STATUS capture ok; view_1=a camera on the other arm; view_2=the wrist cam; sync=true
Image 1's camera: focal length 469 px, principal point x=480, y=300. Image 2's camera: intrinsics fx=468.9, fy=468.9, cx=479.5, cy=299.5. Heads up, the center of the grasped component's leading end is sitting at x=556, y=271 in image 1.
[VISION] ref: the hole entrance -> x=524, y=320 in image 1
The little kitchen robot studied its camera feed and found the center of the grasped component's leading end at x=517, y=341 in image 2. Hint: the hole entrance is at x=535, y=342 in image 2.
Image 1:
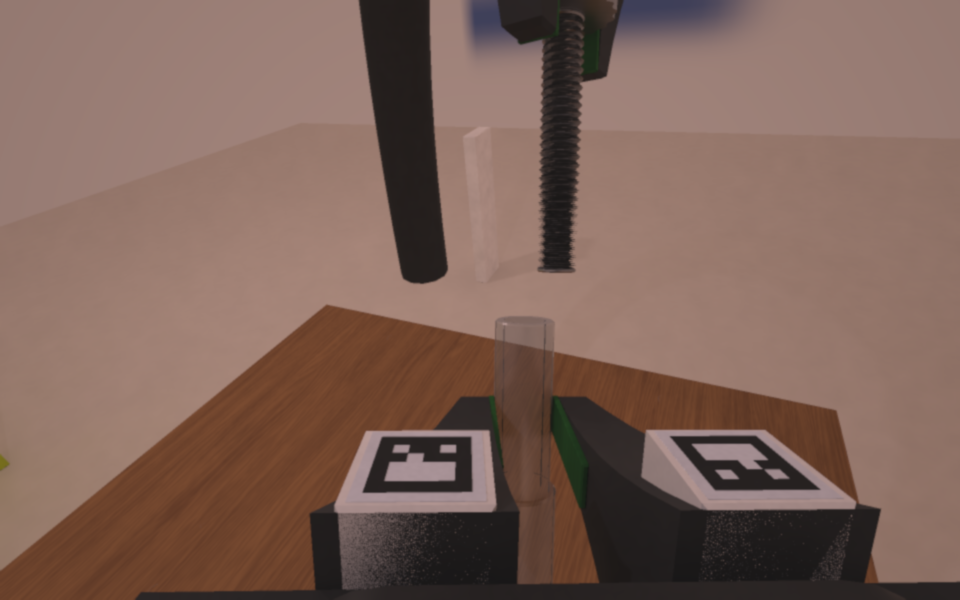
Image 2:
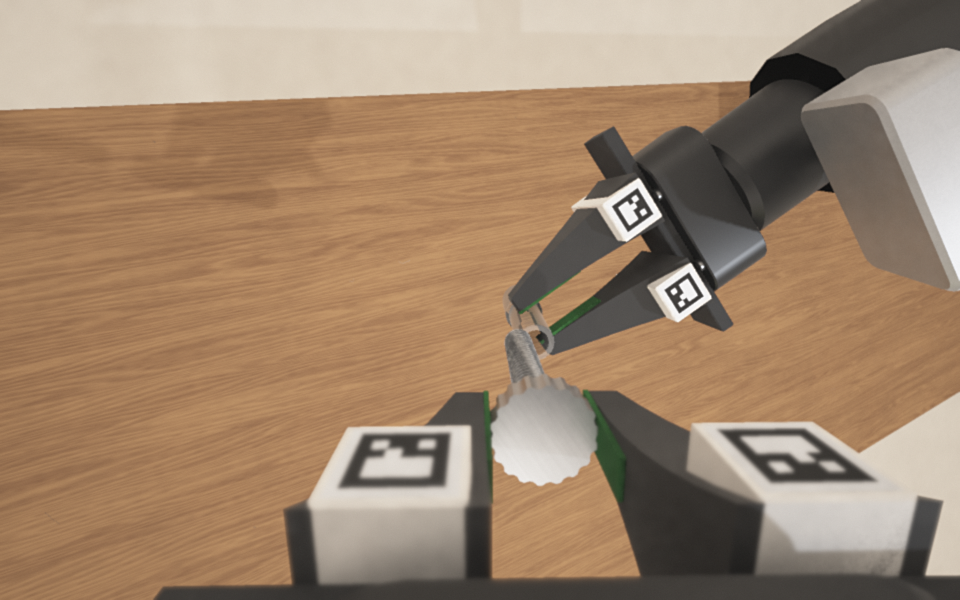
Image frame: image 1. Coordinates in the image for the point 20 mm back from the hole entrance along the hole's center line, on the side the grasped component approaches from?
x=526, y=237
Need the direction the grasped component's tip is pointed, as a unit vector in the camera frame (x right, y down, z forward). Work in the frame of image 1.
[-0.01, 0.99, 0.12]
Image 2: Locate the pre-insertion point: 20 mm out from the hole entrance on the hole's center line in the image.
x=542, y=361
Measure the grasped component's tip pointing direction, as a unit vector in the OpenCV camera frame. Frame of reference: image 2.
[-0.01, -0.23, 0.97]
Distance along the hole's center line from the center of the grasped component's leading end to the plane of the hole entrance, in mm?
11.6 mm
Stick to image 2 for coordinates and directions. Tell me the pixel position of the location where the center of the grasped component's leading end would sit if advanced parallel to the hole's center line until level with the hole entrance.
x=515, y=332
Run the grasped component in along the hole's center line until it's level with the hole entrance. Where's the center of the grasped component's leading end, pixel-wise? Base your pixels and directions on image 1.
x=554, y=317
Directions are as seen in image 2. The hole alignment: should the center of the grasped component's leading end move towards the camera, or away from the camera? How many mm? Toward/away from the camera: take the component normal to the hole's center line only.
away, 6.7 mm
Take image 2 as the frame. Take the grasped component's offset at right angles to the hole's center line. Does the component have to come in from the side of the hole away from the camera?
No
